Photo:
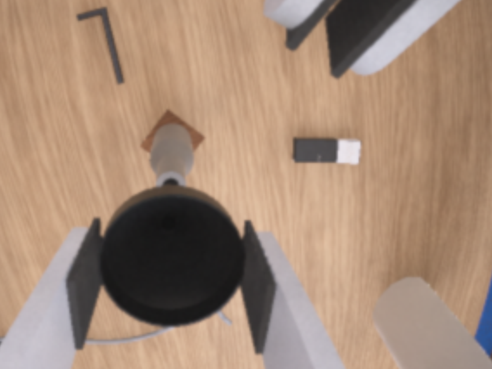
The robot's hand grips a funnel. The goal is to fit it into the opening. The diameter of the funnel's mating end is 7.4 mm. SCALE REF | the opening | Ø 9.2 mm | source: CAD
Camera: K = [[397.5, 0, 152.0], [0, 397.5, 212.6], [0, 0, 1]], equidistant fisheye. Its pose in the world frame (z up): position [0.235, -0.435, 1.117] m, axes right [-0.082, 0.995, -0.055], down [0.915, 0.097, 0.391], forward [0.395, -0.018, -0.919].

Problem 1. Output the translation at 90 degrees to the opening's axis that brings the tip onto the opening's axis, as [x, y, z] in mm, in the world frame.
[0.8, 2.4, 0.0]
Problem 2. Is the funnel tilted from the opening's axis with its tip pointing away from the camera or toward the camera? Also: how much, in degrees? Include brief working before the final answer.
Tip at (165, 190)
50 mm back along its center line: (168, 225)
If it were straight, that would be at (162, 234)
The difference has a component of 9.0 px toward the camera
At about 2.39 px/mm, that's 9.0 / 2.39 = 3.8 mm
Its tail end leans asin(3.8 / 50) = 4° that way, so its tip points away from the camera
Answer: away, 4°
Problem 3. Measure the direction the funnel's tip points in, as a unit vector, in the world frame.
[0.08, -0.04, -1.00]
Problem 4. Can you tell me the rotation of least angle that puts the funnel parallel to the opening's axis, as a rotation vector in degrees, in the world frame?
[2, 4, 0]
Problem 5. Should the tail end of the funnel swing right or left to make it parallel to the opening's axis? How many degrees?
left, 2°
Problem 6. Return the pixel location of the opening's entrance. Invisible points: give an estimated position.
(170, 186)
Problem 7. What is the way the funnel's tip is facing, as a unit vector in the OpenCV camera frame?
[0.01, -0.32, 0.95]
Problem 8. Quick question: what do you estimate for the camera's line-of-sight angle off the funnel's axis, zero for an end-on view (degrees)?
16°
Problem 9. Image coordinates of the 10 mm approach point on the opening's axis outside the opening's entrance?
(170, 193)
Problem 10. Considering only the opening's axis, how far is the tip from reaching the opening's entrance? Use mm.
Hard to tell from this far: about 0 to 14 mm. A closer look would help.
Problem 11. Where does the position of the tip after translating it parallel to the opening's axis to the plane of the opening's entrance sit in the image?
(166, 184)
